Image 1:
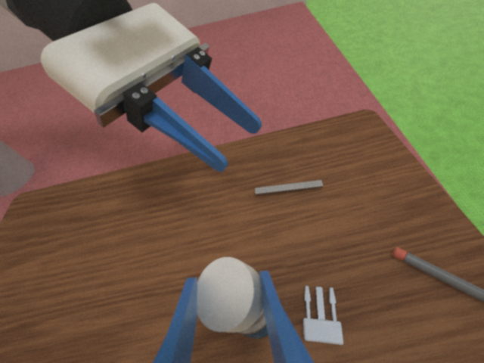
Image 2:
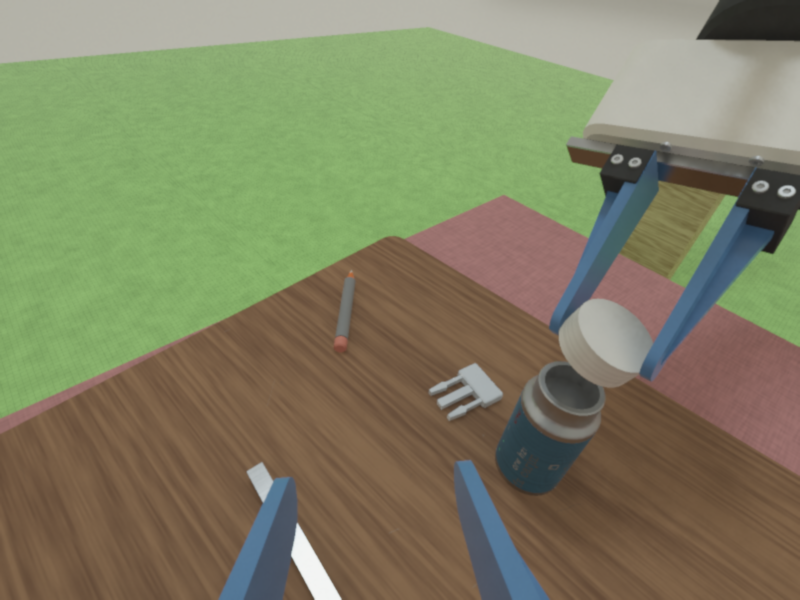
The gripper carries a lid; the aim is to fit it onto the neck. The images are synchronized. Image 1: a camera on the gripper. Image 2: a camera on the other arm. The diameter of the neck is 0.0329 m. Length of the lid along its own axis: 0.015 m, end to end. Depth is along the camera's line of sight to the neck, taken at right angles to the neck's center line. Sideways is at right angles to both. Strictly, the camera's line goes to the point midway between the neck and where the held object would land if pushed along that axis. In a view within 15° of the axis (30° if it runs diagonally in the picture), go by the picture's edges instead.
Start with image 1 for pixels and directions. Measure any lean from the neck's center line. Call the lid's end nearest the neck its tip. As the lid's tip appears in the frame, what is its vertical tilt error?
Tip tilted up
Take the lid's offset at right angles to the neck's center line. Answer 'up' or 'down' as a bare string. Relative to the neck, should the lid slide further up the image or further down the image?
up
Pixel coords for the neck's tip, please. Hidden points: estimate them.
[242, 297]
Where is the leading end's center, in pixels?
[235, 295]
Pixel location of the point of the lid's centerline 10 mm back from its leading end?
[227, 292]
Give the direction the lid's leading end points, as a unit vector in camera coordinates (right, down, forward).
[0.44, 0.50, 0.75]
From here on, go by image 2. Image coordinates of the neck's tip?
[572, 386]
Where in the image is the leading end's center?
[594, 350]
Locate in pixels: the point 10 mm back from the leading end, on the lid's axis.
[608, 339]
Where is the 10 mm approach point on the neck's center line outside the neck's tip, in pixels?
[579, 373]
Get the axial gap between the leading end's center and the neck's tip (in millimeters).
25
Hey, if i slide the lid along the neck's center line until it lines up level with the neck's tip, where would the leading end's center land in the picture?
[575, 382]
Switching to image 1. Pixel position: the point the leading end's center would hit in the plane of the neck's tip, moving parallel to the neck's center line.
[242, 302]
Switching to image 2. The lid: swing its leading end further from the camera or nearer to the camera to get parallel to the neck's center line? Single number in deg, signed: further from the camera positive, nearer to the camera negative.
-2
